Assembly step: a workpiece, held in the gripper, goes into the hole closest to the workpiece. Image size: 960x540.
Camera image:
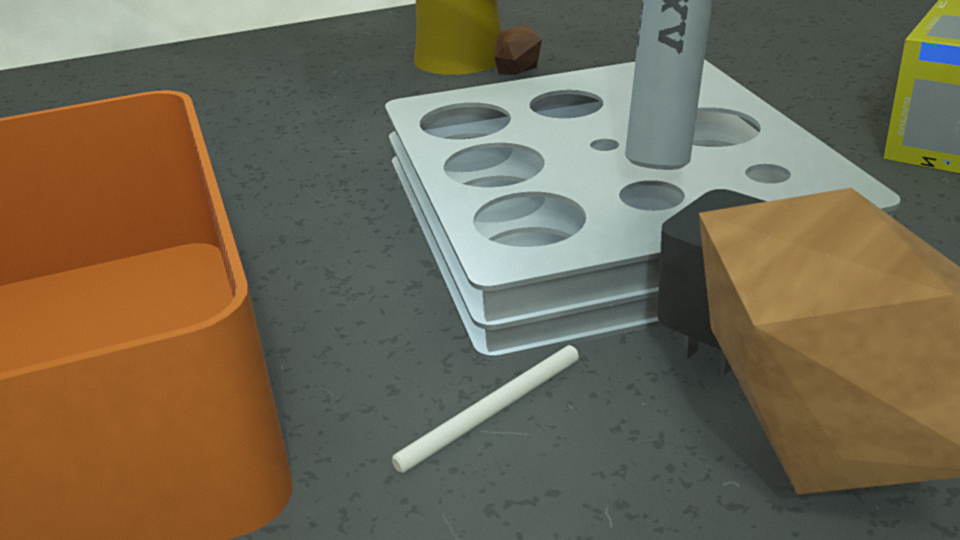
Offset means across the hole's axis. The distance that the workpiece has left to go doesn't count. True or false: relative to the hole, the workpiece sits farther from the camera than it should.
True

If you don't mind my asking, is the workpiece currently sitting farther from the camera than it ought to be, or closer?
farther

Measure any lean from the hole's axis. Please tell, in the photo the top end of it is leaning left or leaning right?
right

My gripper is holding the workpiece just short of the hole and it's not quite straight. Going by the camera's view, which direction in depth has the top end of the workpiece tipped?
Away from the camera

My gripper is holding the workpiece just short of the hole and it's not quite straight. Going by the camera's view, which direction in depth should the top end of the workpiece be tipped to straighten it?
Toward the camera

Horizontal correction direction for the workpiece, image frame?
left
